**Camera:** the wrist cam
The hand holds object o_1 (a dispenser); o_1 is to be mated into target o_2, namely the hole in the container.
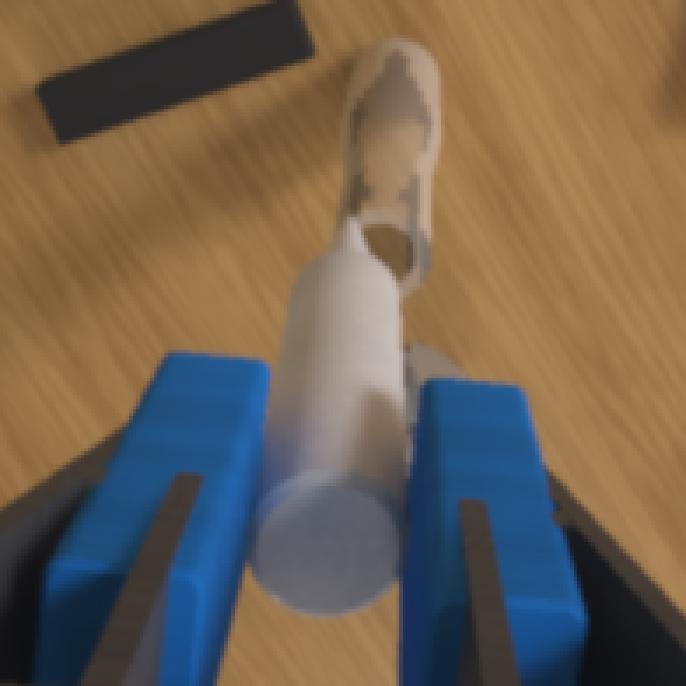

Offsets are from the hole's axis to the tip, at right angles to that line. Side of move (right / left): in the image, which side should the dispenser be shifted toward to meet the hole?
Right
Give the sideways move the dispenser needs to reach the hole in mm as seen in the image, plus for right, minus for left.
+5 mm
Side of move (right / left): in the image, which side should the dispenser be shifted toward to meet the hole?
Right
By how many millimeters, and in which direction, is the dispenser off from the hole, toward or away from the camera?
6 mm toward the camera
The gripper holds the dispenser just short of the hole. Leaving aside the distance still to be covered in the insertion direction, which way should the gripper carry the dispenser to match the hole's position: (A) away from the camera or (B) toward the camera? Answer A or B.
A
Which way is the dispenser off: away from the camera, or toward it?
toward
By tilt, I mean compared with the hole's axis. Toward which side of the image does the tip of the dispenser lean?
Left
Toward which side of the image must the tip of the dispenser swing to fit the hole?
Right
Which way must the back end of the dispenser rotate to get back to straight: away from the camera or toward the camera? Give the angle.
Away from the camera, 4°
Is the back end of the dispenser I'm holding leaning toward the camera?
Yes.
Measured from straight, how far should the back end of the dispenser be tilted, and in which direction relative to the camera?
4°, away from the camera
